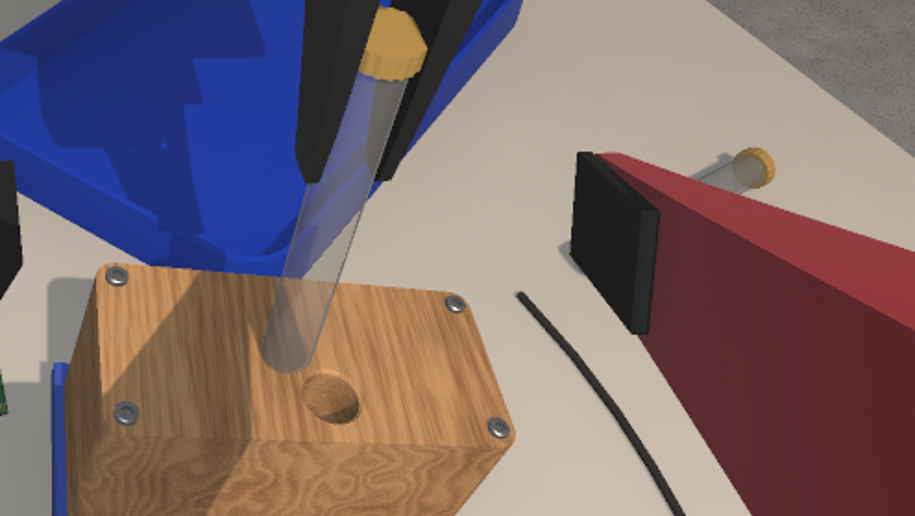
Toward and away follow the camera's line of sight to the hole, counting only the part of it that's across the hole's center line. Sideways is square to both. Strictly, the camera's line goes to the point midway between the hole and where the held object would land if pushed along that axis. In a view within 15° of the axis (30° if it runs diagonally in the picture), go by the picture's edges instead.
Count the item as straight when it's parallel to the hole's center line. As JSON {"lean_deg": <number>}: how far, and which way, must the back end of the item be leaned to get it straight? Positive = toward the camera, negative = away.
{"lean_deg": -5}
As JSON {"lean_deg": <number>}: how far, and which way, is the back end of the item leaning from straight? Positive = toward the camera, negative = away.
{"lean_deg": 5}
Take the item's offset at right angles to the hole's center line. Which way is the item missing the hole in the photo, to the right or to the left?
It's missing it to the left.
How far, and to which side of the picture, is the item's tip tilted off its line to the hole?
6° to the right
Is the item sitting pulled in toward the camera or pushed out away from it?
Pushed out away from the camera, 3.8 mm.
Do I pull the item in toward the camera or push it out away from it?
Pull it in toward the camera, 3.8 mm.
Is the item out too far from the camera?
Yes
